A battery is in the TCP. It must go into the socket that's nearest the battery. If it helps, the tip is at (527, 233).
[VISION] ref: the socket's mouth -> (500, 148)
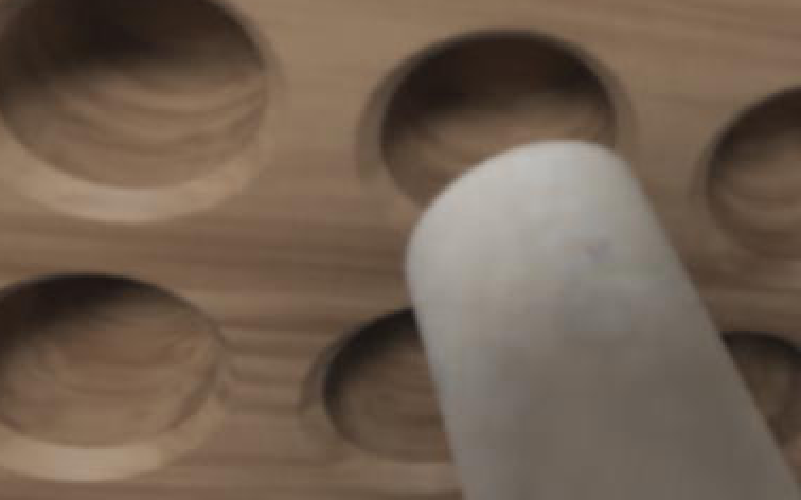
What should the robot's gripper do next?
Tilt the battery's tail end 16° to the left and 5° nearer to the camera, pivoting on its tip. Move the battery 2.3 mm to the left and 2.8 mm nearer to the camera. Then push it straight in.

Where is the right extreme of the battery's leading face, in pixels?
(639, 205)

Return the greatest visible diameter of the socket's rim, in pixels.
241

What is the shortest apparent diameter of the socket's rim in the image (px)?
192

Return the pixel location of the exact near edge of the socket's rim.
(503, 47)

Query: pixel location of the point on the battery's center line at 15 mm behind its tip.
(588, 388)

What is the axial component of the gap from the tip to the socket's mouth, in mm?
7.1

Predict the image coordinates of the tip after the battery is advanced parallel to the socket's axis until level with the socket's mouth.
(528, 175)

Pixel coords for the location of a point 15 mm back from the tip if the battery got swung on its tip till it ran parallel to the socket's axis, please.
(525, 388)
